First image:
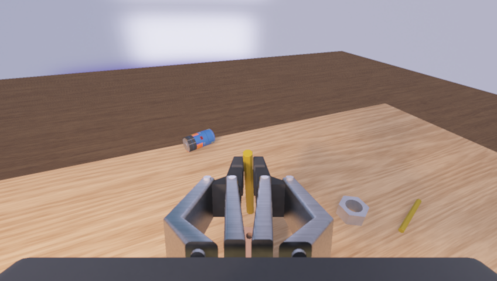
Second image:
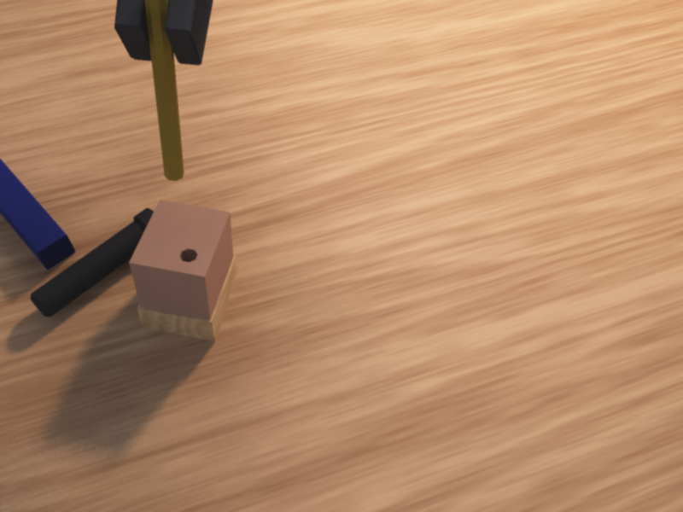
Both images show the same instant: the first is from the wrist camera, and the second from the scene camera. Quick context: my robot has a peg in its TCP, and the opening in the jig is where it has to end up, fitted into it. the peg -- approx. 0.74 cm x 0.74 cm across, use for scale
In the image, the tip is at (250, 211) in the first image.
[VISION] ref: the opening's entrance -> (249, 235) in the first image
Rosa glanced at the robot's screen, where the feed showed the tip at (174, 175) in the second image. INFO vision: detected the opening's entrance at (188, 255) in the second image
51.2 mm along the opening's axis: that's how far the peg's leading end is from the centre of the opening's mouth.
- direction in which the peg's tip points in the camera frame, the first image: [0.03, 0.73, 0.69]
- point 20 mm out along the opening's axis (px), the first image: (249, 226)
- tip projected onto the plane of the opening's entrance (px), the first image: (250, 235)
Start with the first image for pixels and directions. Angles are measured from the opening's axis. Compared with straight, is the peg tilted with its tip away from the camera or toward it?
It's tilted with its tip away from the camera.
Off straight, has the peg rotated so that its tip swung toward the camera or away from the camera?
Away from the camera
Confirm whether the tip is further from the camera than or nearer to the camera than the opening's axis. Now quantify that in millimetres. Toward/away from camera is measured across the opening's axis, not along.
nearer, 0.2 mm
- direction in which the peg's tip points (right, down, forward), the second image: [-0.10, 0.67, 0.73]
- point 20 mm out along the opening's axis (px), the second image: (184, 226)
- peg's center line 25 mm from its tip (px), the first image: (249, 197)
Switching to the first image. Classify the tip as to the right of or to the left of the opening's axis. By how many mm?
right, 1.0 mm
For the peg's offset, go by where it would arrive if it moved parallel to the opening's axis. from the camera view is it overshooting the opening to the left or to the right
to the right
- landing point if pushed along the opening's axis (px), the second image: (186, 255)
